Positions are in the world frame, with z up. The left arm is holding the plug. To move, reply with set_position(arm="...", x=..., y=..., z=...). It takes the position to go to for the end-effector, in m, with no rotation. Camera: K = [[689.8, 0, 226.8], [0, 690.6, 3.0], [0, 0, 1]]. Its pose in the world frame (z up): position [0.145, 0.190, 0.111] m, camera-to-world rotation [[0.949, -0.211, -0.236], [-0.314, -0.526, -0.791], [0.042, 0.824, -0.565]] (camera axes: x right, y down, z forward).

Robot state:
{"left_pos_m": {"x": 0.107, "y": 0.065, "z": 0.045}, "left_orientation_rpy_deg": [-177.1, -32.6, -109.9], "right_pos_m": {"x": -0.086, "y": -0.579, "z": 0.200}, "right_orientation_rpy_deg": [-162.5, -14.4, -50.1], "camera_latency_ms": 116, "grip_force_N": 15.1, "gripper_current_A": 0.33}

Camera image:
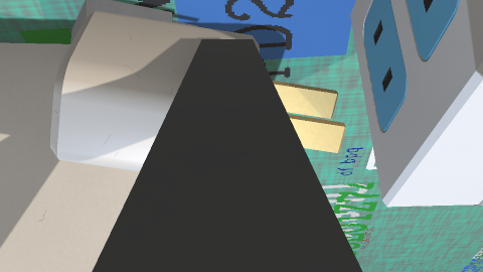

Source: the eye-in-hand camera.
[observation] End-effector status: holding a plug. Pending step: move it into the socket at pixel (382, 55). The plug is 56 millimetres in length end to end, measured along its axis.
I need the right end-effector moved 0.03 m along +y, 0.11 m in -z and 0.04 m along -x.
set_position(arm="right", x=-0.126, y=-0.549, z=0.090)
